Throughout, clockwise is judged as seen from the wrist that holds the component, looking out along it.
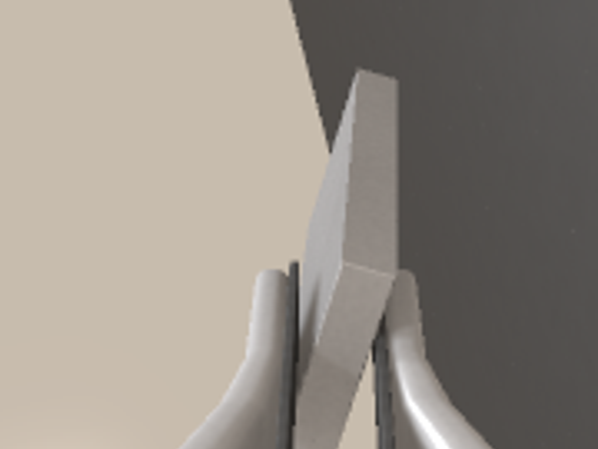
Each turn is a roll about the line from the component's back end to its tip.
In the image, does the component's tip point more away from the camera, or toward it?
Away
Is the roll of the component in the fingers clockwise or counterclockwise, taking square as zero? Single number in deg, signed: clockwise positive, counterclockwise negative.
16
